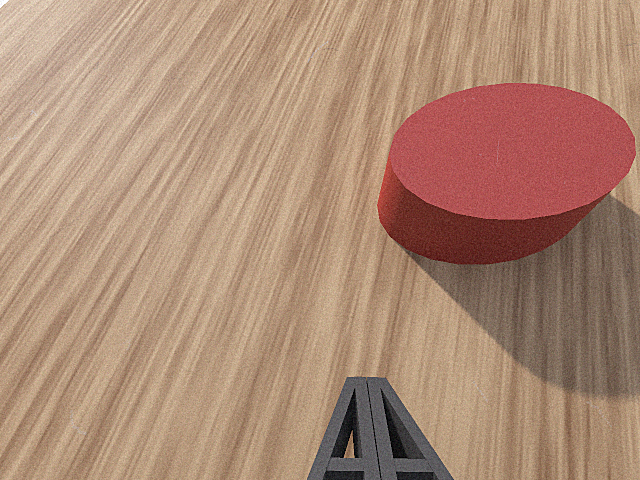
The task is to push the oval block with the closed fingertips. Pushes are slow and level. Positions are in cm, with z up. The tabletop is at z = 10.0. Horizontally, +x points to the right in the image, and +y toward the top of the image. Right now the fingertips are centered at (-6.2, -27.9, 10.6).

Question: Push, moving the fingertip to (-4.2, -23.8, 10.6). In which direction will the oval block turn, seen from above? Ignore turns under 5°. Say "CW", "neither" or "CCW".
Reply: CW
